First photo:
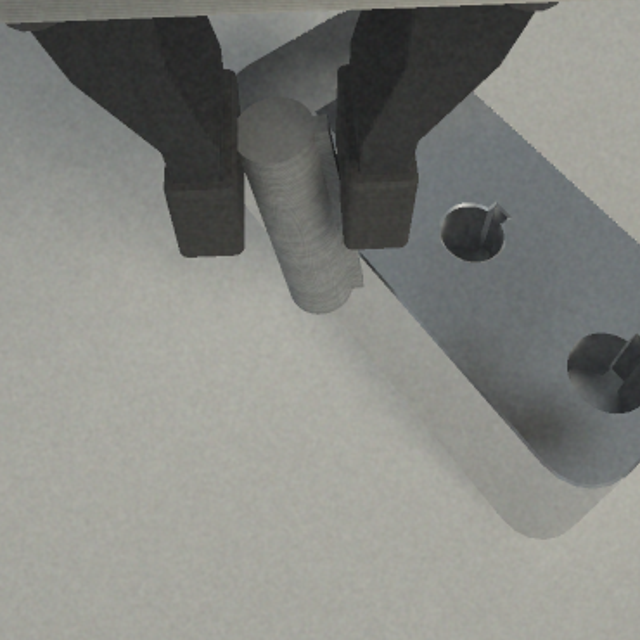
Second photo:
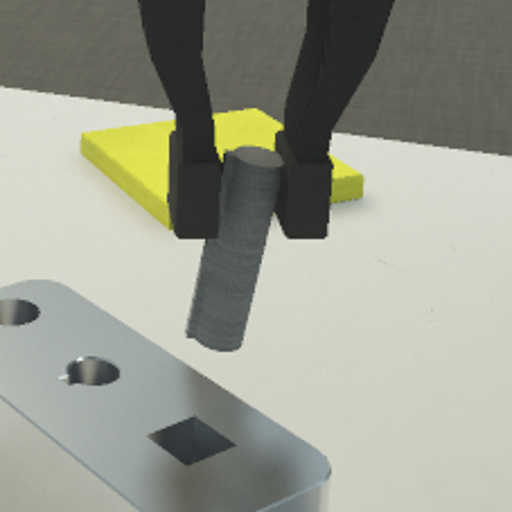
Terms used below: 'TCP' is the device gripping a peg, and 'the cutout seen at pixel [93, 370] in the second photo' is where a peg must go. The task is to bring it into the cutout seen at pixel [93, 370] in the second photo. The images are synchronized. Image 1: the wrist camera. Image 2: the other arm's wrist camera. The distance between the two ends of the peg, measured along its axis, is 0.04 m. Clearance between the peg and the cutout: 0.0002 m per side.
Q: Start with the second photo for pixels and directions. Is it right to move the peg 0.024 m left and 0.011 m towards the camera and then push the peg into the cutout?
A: Not yet. Tilt the peg's top 8° left, pivoting on its lower end. Turn it 34° counterclockwise, as seen from its top. Then make that move, and slide it straight in.
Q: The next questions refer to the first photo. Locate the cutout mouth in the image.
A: x=472, y=232
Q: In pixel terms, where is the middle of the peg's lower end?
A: x=321, y=284
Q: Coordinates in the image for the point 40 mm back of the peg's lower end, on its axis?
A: x=273, y=131
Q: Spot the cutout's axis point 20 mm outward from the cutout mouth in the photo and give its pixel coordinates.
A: x=491, y=165
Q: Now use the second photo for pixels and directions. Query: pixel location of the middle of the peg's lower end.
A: x=217, y=338
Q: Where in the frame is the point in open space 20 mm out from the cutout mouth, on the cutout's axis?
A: x=95, y=278
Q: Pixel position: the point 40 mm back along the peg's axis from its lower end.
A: x=259, y=158
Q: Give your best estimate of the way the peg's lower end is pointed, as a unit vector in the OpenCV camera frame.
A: [-0.14, 0.91, 0.38]
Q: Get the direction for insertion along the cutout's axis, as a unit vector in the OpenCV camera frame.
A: [0.00, 0.94, 0.35]
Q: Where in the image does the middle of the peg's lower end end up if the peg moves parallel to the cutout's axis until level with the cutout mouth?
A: x=217, y=348
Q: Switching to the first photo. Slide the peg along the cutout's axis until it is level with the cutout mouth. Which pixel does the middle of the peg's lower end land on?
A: x=321, y=290
